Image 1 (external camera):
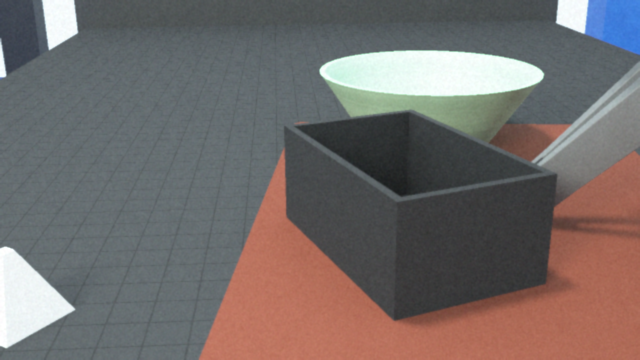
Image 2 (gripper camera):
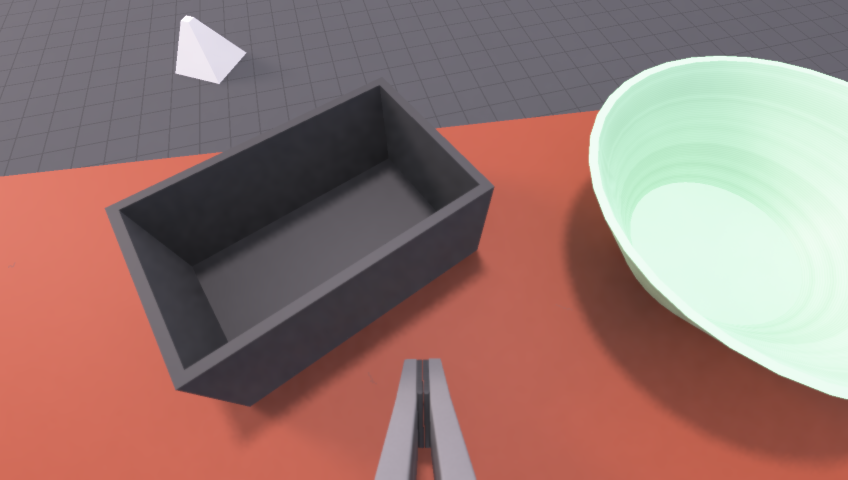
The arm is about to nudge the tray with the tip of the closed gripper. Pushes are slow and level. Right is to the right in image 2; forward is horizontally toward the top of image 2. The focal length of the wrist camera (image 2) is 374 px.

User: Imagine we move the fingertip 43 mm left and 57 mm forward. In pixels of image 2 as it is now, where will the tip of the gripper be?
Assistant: (331, 253)

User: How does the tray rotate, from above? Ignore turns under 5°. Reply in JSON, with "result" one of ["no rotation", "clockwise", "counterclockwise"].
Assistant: {"result": "no rotation"}
